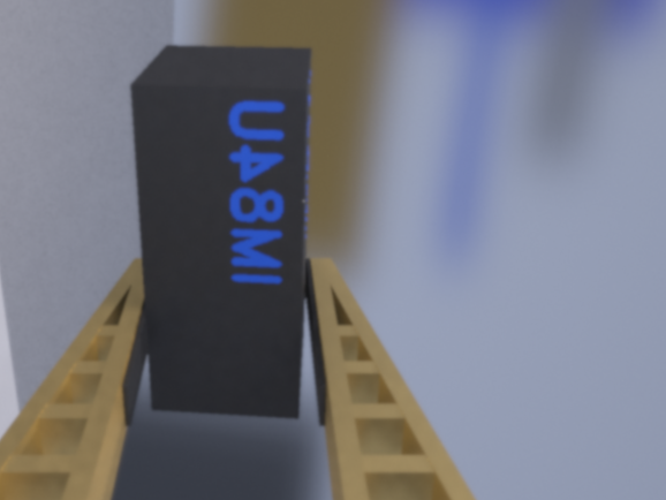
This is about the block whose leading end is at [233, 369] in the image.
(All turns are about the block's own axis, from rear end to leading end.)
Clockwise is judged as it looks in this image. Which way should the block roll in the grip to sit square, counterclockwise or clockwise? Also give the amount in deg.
counterclockwise, 5 deg

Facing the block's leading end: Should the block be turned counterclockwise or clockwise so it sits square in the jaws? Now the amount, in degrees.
clockwise, 5 deg

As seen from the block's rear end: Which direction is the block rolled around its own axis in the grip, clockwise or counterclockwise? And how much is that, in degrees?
clockwise, 5 deg
